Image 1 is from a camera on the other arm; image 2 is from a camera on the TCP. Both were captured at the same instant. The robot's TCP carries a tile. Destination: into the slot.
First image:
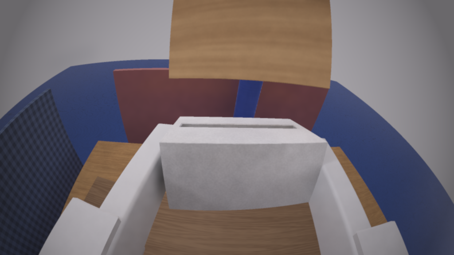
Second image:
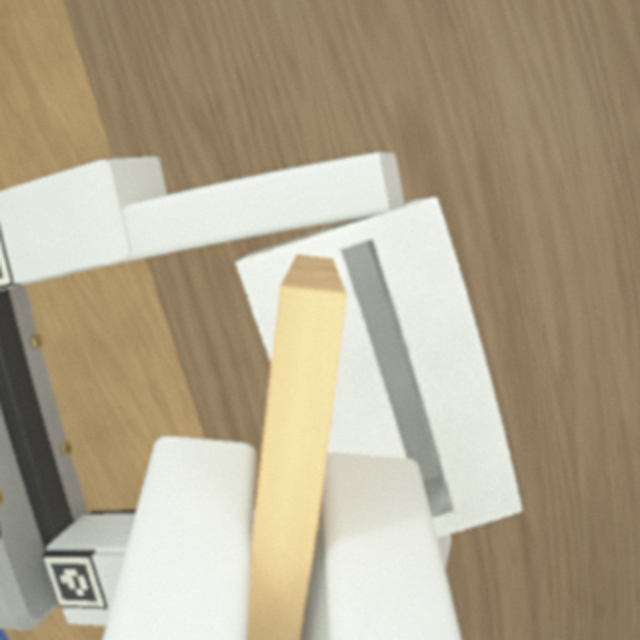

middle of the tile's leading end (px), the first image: (241, 79)
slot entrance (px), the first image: (241, 125)
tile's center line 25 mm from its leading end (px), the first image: (244, 12)
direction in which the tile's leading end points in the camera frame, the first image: [-0.04, 0.96, 0.28]
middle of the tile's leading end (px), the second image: (295, 426)
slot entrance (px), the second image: (402, 386)
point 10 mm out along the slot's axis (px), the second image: (407, 398)
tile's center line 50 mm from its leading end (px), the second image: (281, 553)
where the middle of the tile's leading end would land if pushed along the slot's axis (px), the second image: (298, 395)
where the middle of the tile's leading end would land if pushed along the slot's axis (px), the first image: (238, 140)

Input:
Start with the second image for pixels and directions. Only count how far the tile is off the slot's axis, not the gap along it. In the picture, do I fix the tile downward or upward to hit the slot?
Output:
Fix it upward in the picture.

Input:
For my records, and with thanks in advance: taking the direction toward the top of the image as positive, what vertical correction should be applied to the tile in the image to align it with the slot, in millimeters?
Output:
+3 mm

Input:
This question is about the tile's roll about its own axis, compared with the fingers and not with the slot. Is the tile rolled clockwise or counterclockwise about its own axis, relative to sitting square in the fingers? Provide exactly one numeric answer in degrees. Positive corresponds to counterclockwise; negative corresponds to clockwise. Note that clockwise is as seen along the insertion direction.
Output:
0

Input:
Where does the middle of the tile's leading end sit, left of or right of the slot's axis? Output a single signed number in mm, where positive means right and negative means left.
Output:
-21

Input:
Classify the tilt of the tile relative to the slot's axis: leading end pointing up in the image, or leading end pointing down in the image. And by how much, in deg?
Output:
0°

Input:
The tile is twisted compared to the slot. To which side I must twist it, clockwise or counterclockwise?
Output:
Counterclockwise

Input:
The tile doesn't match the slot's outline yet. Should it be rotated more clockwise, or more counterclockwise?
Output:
It should be rotated more counterclockwise.
